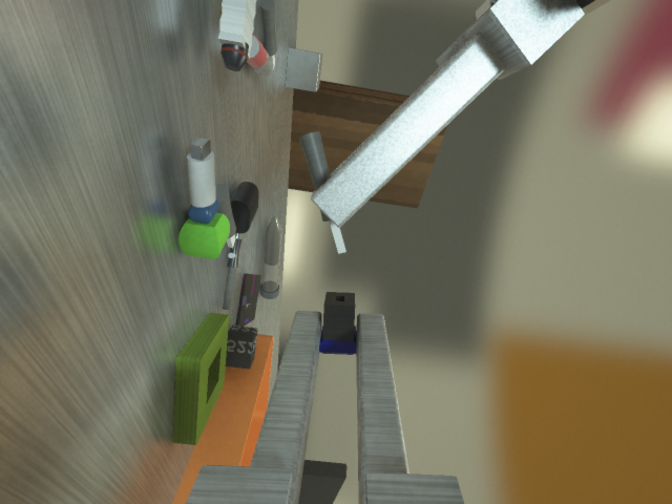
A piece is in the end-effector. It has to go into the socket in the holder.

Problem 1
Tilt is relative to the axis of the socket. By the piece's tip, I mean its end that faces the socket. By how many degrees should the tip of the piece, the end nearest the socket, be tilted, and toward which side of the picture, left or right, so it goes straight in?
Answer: 17.3° to the left
